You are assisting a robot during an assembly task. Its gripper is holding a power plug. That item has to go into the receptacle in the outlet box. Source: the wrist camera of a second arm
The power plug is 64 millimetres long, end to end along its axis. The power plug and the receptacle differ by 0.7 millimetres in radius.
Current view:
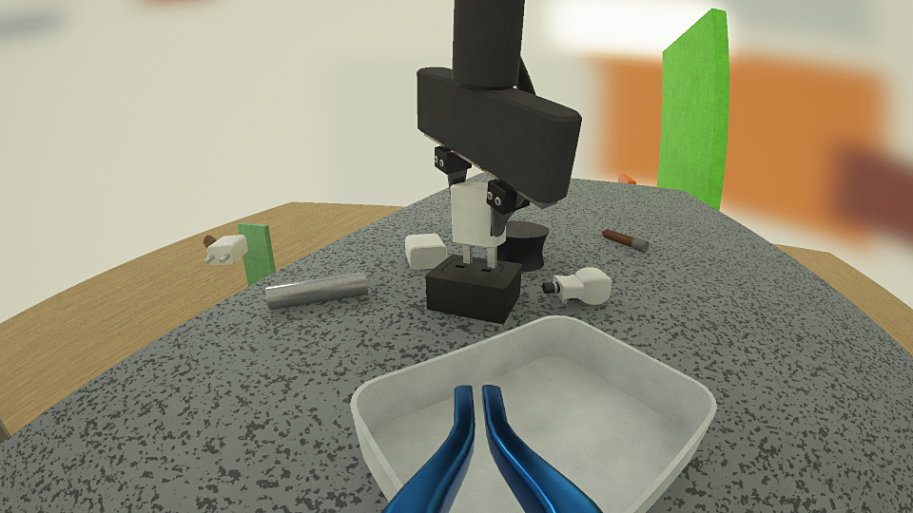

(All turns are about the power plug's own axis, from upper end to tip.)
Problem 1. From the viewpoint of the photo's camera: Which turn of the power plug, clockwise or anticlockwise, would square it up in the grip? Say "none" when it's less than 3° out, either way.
clockwise
